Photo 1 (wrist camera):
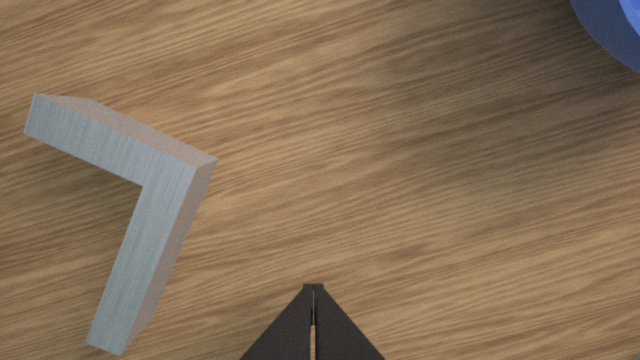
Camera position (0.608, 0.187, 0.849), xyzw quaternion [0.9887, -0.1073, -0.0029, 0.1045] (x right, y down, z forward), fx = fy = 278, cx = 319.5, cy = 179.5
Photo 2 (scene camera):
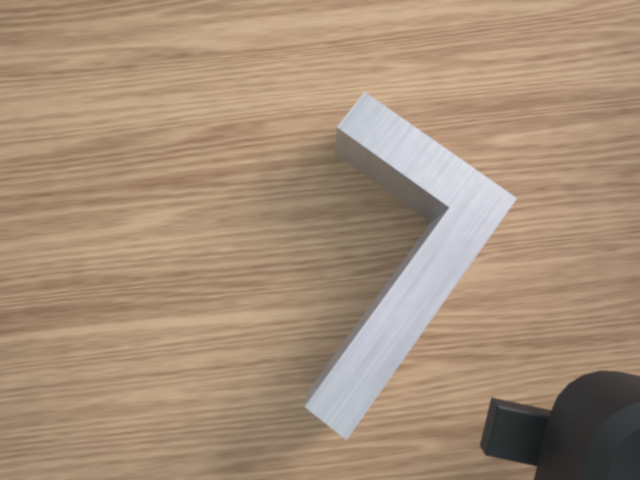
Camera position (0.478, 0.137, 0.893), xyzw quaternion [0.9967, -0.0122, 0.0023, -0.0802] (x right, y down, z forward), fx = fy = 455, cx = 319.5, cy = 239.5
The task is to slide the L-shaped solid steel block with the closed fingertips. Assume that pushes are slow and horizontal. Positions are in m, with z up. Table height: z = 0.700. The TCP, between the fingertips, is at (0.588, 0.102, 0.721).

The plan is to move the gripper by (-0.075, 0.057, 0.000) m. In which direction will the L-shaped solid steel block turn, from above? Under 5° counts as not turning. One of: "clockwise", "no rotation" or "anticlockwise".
no rotation
